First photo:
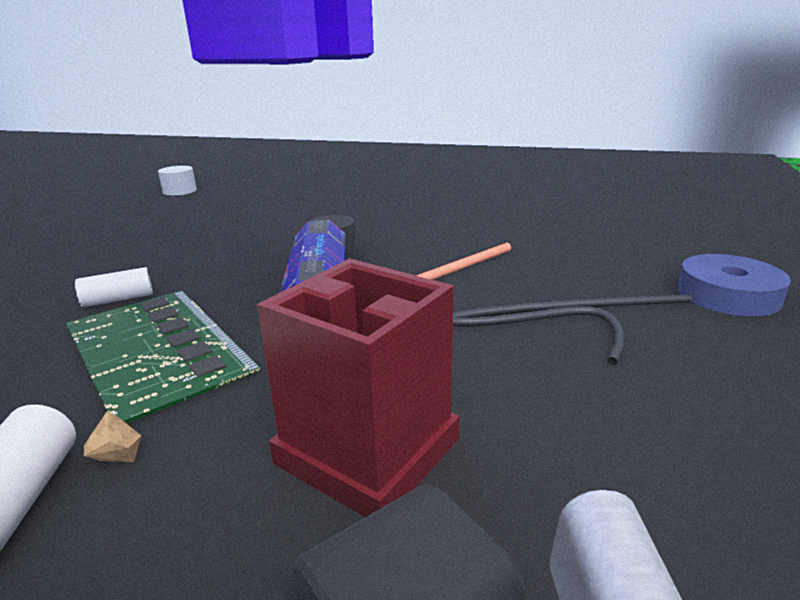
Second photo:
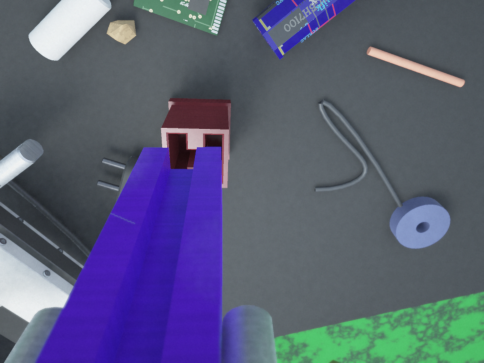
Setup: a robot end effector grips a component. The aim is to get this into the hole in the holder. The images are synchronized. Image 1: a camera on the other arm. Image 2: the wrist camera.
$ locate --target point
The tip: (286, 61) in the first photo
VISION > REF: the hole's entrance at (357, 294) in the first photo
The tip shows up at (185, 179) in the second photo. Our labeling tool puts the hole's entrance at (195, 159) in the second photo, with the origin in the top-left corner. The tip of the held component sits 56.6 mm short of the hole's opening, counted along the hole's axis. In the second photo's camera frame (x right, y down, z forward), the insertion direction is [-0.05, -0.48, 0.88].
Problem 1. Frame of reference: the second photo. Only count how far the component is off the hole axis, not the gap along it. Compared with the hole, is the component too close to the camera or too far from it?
Too close
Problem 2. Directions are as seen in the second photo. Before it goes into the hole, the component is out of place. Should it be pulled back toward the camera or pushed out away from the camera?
Pushed out
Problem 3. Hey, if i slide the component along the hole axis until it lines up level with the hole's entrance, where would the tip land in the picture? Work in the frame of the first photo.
(310, 280)
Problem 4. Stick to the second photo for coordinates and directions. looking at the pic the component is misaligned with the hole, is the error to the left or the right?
to the left
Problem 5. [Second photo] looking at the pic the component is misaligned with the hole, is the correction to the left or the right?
to the right
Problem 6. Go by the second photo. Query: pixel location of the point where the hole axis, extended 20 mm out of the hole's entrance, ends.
(193, 175)
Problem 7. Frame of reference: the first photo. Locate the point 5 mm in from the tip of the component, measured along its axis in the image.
(283, 37)
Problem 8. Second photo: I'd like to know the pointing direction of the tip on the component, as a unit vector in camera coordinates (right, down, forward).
[-0.05, -0.48, 0.88]
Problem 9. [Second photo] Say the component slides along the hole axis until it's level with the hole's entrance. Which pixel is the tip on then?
(195, 131)
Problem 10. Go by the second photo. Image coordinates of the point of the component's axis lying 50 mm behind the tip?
(168, 263)
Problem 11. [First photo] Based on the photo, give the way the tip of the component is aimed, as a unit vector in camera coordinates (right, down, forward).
[0.03, 0.90, 0.44]
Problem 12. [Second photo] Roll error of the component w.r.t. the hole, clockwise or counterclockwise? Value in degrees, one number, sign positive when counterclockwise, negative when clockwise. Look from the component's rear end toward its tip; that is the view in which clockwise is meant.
2
